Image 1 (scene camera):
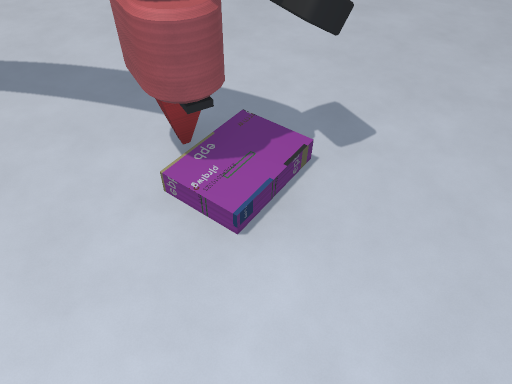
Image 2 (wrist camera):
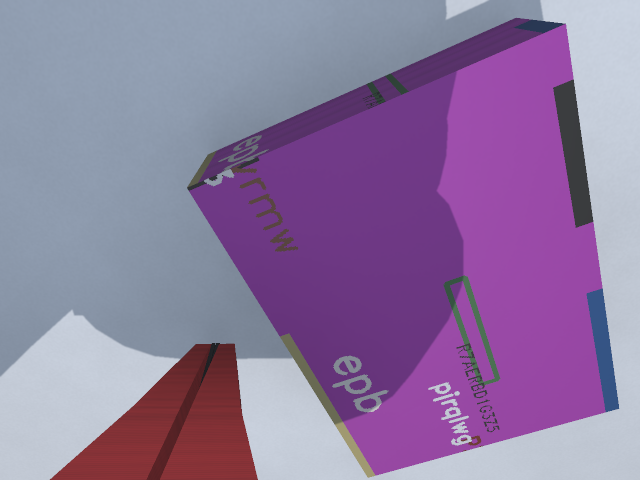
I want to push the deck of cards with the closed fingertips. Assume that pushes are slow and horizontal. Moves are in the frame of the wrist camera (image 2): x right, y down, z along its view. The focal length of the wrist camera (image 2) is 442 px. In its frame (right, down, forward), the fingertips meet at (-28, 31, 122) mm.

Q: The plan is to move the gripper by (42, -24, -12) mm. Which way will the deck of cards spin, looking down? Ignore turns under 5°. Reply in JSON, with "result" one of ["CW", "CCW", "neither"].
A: {"result": "CW"}

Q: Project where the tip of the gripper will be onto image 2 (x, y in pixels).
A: (374, 268)

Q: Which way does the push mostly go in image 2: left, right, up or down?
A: right

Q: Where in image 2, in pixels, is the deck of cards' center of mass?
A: (428, 290)

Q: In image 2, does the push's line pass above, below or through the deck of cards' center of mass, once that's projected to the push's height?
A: Above it
